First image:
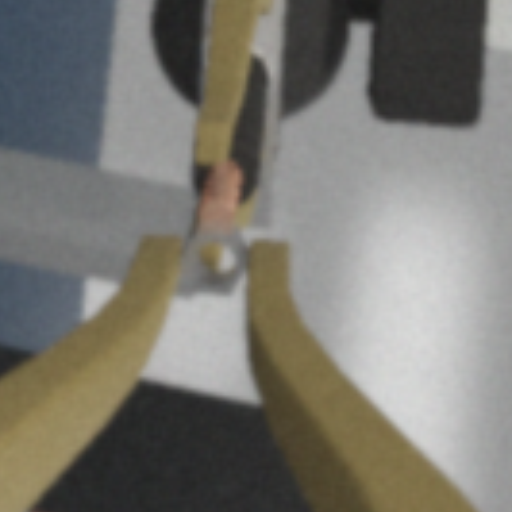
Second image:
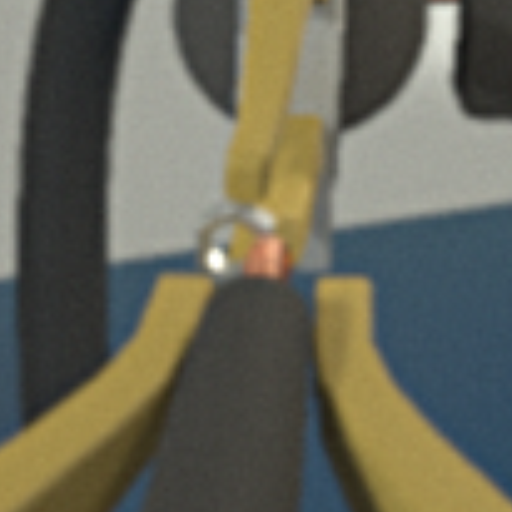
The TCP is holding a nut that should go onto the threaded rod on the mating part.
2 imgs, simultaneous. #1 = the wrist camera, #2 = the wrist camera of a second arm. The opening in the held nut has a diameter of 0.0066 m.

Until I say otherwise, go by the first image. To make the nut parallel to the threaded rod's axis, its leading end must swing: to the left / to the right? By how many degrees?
Can't tell exactly from this view: somewhere between 7° left and 23° right. A closer look or another angle would help.
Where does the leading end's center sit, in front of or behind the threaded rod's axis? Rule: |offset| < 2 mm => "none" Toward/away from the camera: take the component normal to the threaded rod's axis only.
Behind
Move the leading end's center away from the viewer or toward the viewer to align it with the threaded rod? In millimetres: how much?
Toward, 4.7 mm
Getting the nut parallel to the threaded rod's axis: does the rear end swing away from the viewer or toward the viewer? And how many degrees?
Unclear from this view: somewhere between 14° toward and 15° away. A closer look or another angle would help.
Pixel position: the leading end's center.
x=217, y=250
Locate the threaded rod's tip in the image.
x=216, y=217
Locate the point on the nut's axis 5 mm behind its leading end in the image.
x=213, y=263
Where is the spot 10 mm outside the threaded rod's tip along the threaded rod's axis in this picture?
x=210, y=241
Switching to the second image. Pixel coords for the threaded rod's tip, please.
x=269, y=258
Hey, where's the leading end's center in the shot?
x=233, y=249
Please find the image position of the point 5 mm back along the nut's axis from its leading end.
x=236, y=237
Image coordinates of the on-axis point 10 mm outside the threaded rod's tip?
x=274, y=231
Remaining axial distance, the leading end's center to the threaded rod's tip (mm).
1.3 mm
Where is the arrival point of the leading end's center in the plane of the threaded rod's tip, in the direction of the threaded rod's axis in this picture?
x=232, y=253
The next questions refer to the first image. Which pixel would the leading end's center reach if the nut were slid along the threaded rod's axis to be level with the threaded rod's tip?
x=218, y=247
